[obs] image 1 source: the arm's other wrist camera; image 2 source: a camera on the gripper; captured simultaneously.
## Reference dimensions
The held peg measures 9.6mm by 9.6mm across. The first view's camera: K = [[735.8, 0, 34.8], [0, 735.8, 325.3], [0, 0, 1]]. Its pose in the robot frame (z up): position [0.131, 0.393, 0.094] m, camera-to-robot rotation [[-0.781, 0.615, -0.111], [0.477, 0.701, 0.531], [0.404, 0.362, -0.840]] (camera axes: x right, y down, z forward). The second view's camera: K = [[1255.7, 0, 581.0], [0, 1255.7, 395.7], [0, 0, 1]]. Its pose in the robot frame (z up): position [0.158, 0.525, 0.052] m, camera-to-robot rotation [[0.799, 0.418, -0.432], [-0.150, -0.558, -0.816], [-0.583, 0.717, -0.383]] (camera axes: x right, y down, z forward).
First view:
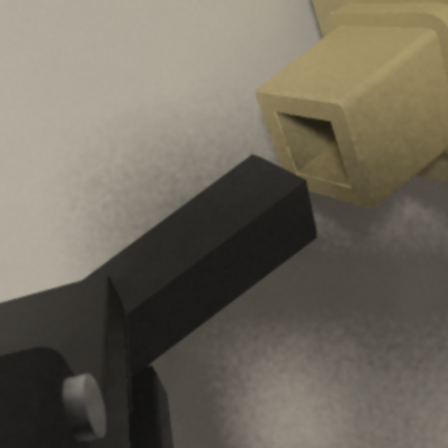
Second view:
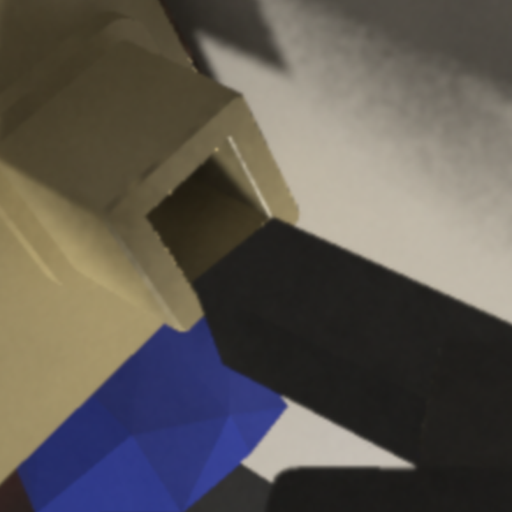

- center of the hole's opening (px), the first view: (312,149)
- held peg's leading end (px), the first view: (288,192)
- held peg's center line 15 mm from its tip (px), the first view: (196,261)
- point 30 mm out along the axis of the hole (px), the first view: (141,284)
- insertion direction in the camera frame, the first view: [0.78, -0.61, 0.11]
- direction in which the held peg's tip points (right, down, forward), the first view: [0.80, -0.59, 0.07]
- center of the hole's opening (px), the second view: (212,216)
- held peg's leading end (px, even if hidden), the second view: (242,288)
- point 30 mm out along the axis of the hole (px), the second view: (467,352)
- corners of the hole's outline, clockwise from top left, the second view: (147,216), (229,139), (270,217), (195,291)
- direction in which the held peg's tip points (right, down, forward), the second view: [-0.83, -0.38, 0.41]
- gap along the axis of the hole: 8.5 mm
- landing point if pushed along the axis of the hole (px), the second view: (177,252)
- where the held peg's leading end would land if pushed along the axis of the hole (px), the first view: (337,153)

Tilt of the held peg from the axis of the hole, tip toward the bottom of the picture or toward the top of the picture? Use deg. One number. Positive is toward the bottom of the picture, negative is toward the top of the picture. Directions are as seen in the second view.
2

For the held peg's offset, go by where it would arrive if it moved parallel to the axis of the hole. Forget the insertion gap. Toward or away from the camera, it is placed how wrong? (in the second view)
Too much toward the camera

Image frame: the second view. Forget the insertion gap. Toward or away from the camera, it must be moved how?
Away from the camera

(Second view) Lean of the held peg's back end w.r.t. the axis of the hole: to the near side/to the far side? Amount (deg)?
far side, 1 degree

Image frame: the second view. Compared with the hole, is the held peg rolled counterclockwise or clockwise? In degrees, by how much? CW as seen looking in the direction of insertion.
clockwise, 10 degrees

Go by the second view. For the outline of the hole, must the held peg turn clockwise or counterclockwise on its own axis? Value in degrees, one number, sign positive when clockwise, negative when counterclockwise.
-10

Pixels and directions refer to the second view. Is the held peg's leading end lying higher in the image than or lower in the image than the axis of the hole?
lower

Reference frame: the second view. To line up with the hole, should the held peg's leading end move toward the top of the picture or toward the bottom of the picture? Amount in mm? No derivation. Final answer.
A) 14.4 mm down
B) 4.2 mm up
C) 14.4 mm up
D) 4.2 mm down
B
